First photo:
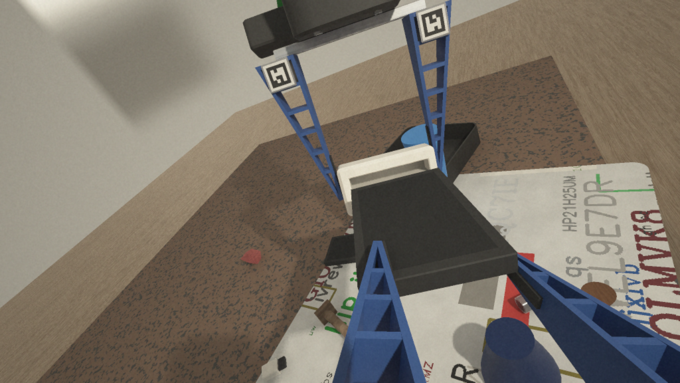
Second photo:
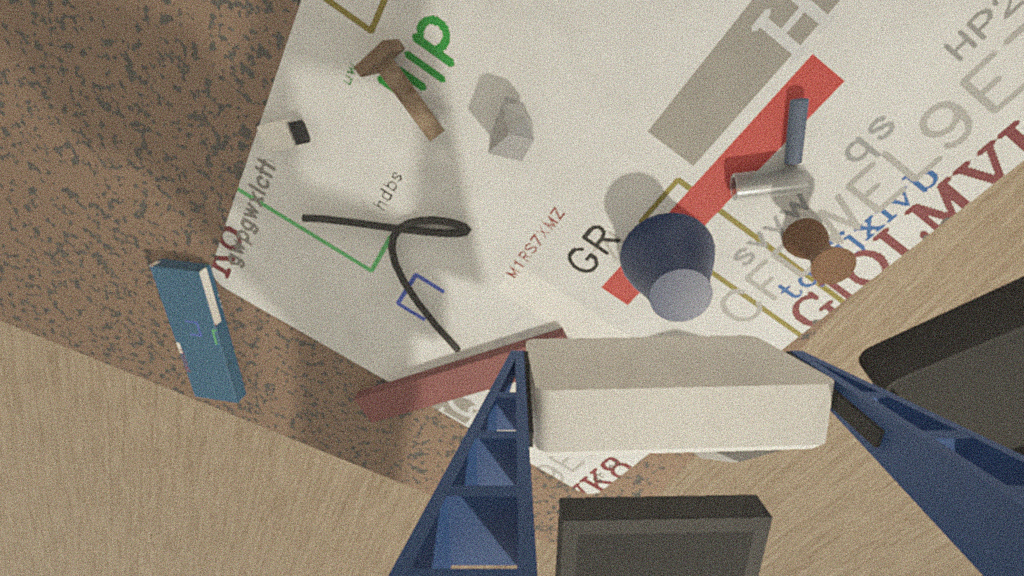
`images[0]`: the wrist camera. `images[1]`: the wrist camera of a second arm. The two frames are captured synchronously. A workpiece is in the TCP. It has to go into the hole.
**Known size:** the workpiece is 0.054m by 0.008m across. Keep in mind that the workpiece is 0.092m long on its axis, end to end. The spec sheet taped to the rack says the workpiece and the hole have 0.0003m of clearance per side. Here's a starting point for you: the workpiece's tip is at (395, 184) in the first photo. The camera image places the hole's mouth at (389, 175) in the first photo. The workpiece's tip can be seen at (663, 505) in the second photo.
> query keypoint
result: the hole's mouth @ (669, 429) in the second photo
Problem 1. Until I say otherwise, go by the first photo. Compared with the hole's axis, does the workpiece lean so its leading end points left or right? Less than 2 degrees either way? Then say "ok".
ok

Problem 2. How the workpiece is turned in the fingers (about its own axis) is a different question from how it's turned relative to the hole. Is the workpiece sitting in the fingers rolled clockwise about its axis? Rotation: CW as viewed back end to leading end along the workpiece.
no

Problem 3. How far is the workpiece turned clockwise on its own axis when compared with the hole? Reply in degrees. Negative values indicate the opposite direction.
0

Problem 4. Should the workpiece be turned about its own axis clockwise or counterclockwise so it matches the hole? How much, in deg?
0 degrees

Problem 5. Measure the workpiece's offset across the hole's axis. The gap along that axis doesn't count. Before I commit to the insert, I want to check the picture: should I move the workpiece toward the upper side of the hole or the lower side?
Move it toward the upper side in the picture.

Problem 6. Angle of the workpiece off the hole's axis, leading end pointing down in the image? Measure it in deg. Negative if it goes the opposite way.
-7

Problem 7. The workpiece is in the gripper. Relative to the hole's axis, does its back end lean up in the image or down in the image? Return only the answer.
down
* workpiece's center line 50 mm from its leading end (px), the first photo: (411, 222)
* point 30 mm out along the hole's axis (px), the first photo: (395, 185)
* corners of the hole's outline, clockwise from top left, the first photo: (348, 179), (428, 159), (430, 171), (352, 190)
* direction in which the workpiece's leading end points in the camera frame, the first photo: [0.01, -0.37, 0.93]
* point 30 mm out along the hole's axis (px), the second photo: (662, 534)
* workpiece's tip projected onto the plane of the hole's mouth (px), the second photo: (669, 427)
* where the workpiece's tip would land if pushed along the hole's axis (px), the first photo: (390, 176)

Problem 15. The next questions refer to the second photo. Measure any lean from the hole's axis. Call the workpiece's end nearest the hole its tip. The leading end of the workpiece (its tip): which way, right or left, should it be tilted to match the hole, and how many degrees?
Left, 3°

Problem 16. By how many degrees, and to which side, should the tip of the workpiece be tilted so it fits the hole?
3° to the left
